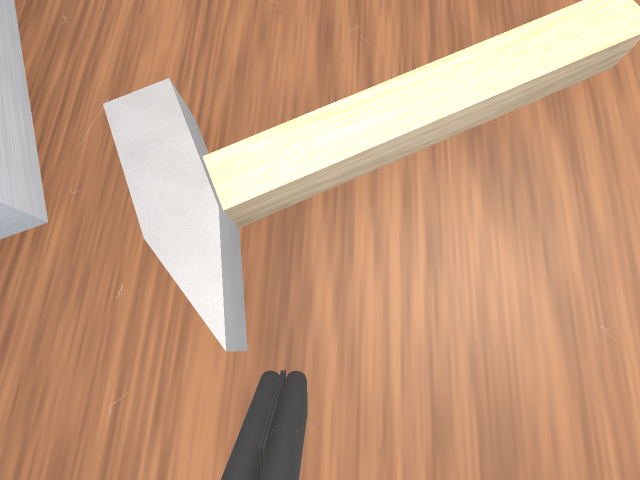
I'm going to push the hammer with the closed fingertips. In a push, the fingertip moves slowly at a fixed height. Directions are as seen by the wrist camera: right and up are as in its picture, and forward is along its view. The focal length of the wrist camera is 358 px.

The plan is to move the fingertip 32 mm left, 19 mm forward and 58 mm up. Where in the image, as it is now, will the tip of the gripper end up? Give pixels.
(199, 209)

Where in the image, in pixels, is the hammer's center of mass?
(210, 186)

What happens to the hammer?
It slides, and turns clockwise by about 20° (seen from above).

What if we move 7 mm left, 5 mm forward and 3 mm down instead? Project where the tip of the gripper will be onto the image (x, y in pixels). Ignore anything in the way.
(263, 398)

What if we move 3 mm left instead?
(275, 394)

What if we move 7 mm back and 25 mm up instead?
(281, 317)

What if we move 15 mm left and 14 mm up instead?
(235, 349)
